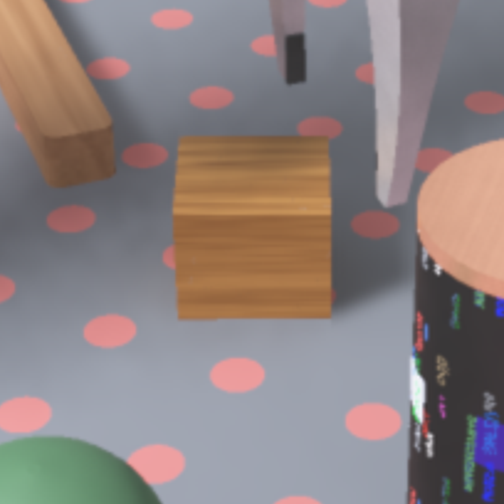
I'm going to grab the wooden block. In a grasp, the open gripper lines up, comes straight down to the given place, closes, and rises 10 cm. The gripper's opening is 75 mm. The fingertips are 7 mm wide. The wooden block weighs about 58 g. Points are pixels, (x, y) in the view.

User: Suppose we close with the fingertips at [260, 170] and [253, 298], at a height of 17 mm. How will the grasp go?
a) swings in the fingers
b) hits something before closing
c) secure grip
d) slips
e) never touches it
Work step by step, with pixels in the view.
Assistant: Way in: clear.
The fingers overlap it by 24 mm from their tips.
Width at the pads: 46 mm
Once gripped, the pads press on it head-on.
Weight: about 58 g
Center of mass: [254, 226], 1 mm horizontally from the middle of where it's gripped
The pads can hold that.
Answer: c
